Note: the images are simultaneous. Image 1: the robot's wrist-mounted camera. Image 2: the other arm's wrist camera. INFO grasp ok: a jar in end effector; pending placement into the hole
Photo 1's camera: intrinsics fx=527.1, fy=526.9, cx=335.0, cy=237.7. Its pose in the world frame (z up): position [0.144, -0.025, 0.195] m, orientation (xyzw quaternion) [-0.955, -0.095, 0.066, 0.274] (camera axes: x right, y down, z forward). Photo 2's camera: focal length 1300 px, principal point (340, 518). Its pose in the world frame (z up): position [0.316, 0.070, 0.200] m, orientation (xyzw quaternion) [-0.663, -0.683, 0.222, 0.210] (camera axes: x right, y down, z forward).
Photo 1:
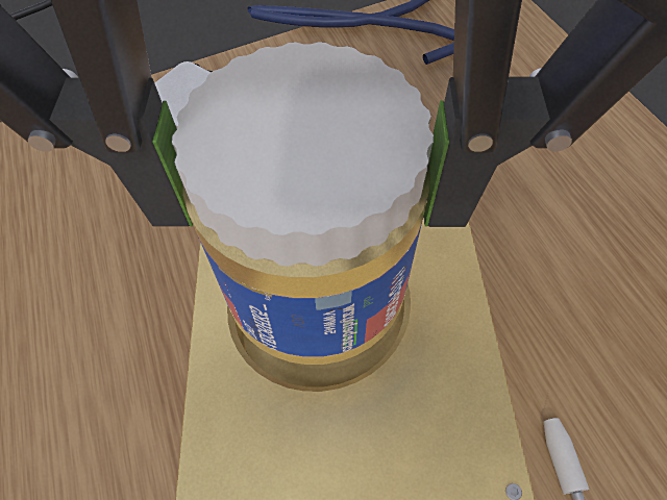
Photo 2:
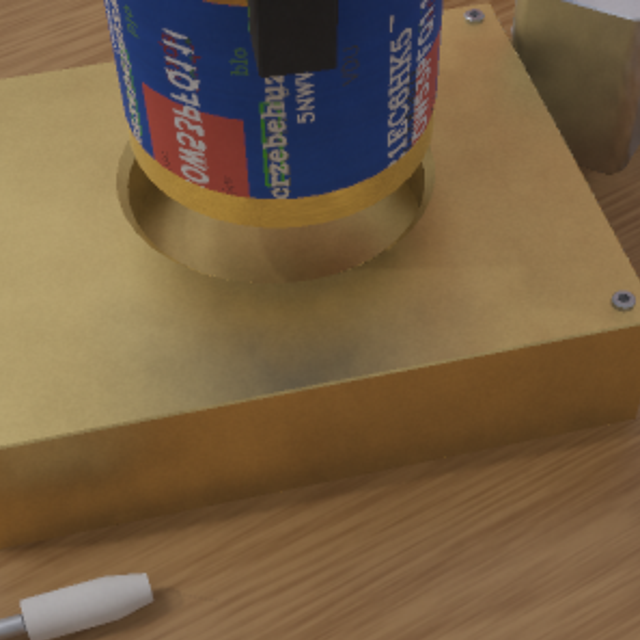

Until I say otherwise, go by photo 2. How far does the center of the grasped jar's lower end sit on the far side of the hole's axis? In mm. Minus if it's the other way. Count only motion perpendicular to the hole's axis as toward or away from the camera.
0

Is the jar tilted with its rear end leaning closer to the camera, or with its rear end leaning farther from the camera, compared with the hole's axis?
Closer

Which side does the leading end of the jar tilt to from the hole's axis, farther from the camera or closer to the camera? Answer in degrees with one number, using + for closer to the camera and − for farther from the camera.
-4

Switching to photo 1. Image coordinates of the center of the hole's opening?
(318, 299)

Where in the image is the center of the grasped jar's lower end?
(316, 280)

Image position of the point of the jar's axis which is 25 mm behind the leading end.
(312, 240)

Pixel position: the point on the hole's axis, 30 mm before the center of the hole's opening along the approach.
(307, 256)

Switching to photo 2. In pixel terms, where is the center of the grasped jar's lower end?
(281, 124)

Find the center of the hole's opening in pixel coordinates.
(275, 170)

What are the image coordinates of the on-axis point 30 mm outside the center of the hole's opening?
(267, 37)

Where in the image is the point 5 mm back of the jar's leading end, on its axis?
(280, 103)

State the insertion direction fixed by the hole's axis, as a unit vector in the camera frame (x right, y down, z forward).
[0.01, 0.58, 0.81]

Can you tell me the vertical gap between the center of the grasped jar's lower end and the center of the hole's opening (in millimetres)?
11

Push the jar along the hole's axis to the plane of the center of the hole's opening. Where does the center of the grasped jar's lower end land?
(284, 170)

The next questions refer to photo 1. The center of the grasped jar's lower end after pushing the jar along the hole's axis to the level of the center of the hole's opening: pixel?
(319, 295)

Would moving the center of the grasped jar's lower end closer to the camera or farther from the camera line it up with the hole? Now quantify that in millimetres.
1 mm closer

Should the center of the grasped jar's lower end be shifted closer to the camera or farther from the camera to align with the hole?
Closer

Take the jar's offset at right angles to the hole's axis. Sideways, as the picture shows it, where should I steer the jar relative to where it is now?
Further left

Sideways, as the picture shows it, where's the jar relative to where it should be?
Too far right
